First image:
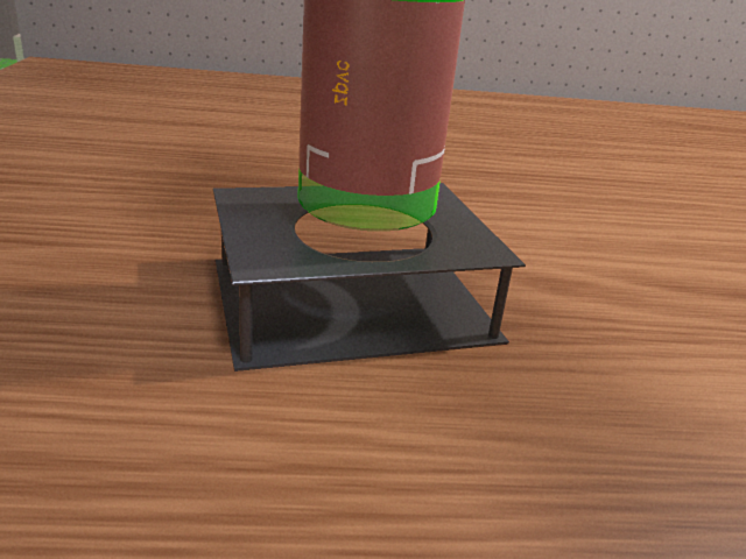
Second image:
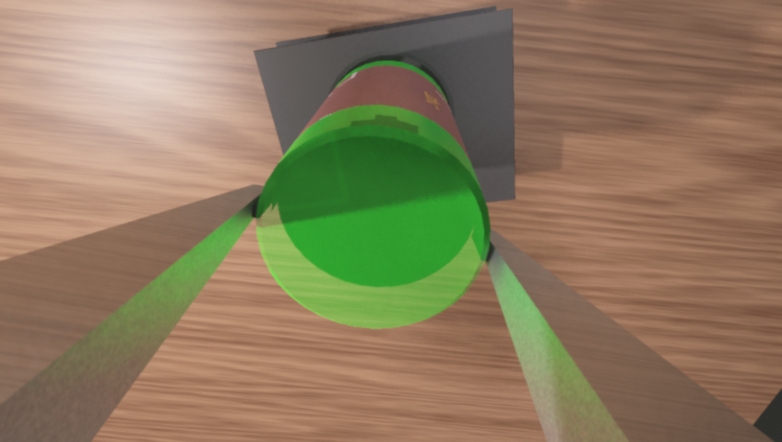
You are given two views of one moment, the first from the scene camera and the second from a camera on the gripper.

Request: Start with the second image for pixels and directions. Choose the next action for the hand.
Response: It's lined up and straight, so push it straight in.
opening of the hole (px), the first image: [364, 228]
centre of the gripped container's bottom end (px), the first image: [367, 204]
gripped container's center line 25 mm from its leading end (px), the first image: [371, 150]
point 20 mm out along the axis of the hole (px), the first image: [367, 187]
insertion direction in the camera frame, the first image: [-0.08, 0.88, 0.48]
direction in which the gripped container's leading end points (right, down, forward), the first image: [-0.08, 0.88, 0.48]
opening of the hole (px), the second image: [389, 119]
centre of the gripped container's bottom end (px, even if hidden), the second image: [387, 126]
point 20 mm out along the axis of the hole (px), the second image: [388, 130]
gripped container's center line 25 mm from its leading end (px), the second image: [385, 142]
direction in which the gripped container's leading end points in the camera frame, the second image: [0.03, -0.48, 0.88]
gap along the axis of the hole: 12.0 mm
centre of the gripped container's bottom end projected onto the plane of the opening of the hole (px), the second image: [388, 120]
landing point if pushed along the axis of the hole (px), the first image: [365, 228]
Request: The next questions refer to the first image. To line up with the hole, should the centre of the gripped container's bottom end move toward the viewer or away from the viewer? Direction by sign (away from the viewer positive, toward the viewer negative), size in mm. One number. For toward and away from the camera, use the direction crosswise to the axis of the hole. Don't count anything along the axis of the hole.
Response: -0.2
